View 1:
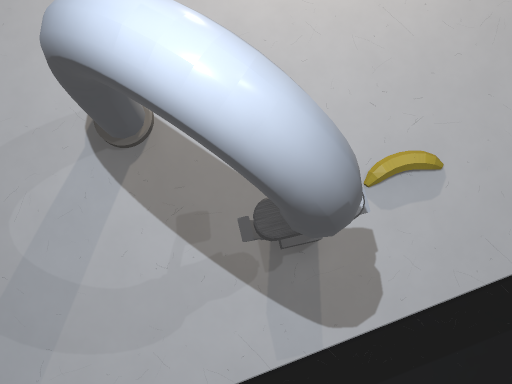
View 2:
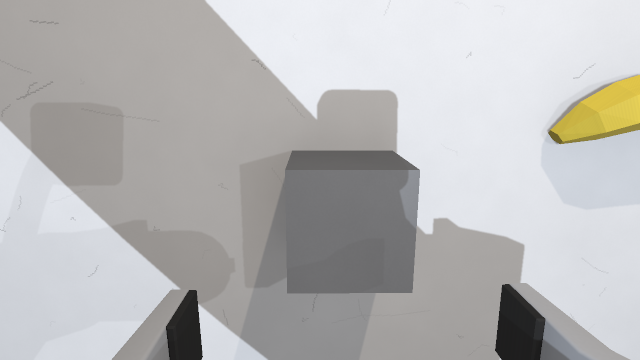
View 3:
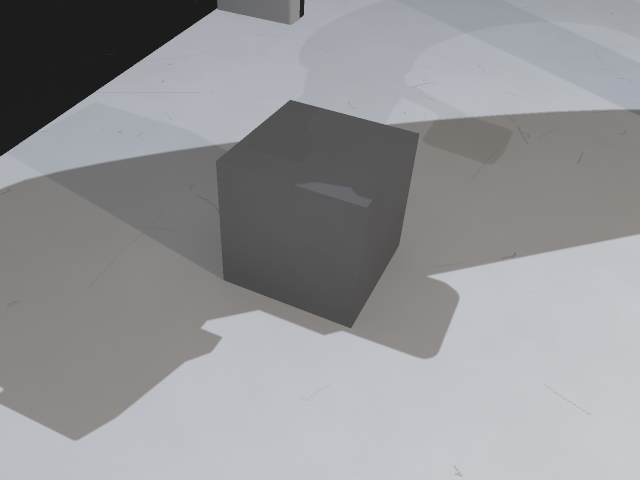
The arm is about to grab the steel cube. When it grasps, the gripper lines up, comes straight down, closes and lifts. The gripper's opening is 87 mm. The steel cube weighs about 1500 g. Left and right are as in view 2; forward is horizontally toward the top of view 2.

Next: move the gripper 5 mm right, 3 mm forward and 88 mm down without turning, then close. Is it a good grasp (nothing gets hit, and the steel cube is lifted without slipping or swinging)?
Yes

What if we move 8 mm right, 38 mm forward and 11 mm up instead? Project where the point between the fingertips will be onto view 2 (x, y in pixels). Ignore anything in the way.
[392, 206]
